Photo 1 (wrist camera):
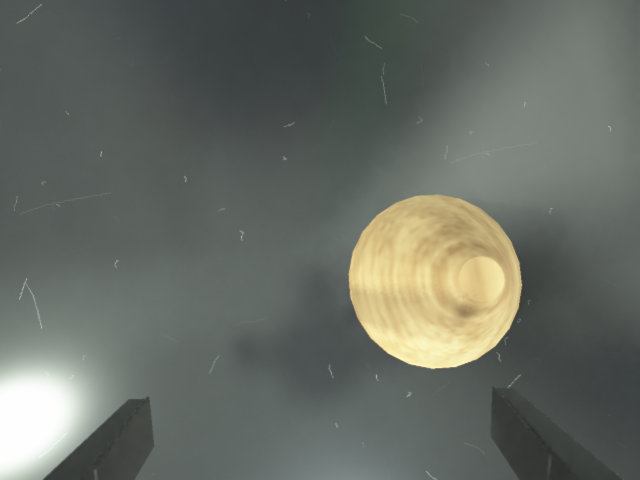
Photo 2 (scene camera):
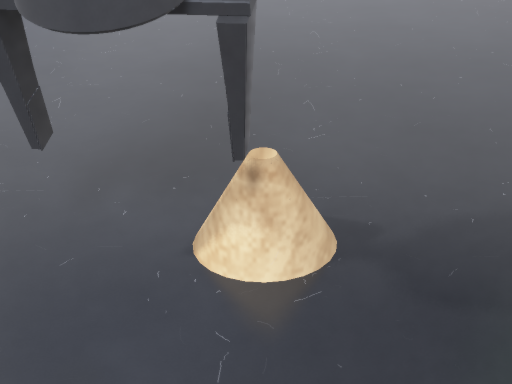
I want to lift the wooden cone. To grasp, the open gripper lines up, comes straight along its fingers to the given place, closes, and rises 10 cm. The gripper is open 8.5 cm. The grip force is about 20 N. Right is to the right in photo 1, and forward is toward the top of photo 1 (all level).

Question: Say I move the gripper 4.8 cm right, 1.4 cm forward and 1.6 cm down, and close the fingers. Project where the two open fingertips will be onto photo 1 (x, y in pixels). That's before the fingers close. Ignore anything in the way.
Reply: (339, 352) and (629, 343)

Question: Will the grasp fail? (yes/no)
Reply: yes

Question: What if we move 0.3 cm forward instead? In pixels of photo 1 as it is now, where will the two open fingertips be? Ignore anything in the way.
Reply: (152, 409) and (490, 398)

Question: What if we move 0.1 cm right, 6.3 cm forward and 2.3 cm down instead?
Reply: (190, 193) and (454, 186)

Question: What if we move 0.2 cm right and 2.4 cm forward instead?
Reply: (162, 322) and (493, 312)
